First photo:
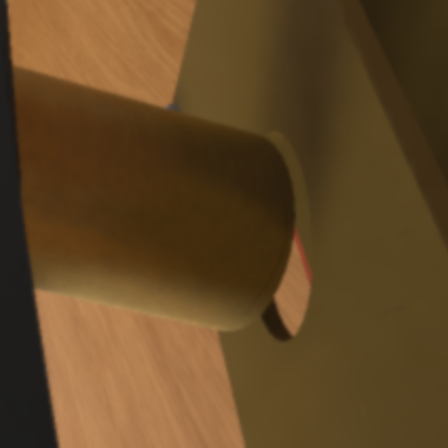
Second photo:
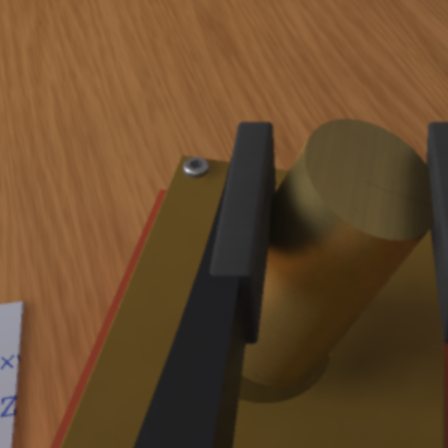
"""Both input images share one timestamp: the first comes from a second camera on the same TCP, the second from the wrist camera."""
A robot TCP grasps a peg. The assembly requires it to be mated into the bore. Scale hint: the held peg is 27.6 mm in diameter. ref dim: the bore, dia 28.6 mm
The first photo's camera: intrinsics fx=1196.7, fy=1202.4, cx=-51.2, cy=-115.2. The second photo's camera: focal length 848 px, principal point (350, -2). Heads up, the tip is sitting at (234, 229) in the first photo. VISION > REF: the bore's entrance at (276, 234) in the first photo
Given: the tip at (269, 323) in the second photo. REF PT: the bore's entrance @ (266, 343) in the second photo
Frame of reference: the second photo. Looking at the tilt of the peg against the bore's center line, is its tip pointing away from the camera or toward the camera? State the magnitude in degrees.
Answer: 5.7° away
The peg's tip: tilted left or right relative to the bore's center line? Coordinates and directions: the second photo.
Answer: Left
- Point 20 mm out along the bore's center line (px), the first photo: (137, 229)
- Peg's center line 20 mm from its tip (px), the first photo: (111, 198)
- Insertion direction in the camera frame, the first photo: [1.00, 0.05, 0.06]
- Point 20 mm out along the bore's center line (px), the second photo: (271, 279)
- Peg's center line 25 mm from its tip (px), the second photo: (316, 256)
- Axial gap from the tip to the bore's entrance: 6.0 mm
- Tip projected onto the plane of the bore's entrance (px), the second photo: (268, 342)
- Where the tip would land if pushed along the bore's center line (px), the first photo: (276, 230)
